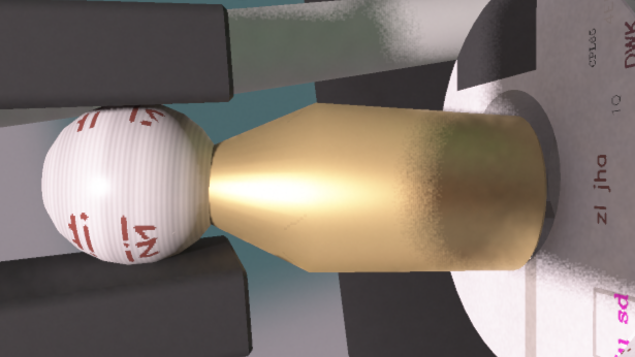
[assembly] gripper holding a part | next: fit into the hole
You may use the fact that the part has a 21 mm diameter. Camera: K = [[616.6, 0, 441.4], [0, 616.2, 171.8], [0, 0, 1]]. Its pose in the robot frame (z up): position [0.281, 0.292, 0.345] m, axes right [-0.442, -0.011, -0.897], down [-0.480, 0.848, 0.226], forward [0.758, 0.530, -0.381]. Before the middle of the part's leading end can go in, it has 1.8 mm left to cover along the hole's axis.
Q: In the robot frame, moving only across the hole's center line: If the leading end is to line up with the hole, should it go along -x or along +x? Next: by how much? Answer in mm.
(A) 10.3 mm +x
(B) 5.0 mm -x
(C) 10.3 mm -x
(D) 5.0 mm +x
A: D
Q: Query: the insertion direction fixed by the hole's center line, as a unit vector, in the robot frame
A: [-0.08, 0.22, -0.97]
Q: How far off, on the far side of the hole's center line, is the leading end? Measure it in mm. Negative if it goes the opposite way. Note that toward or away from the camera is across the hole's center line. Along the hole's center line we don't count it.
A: -4.4
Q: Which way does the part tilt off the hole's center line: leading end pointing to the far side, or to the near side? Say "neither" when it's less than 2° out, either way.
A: near side
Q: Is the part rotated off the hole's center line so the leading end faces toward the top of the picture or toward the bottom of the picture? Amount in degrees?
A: down, 2.1°
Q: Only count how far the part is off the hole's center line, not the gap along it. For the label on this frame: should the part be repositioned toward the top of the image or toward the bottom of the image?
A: Top
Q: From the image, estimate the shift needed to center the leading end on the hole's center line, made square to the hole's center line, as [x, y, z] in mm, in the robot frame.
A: [5.0, 0.3, -0.3]
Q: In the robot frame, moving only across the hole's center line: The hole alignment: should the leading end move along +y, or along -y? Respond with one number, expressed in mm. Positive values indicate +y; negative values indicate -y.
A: 0.3
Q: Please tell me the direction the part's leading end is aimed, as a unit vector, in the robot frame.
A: [-0.23, 0.16, -0.96]
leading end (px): (514, 192)
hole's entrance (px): (508, 176)
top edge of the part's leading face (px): (516, 120)
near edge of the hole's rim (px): (560, 175)
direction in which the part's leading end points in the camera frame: [0.96, 0.04, 0.27]
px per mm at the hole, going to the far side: 3.6
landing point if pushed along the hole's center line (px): (525, 192)
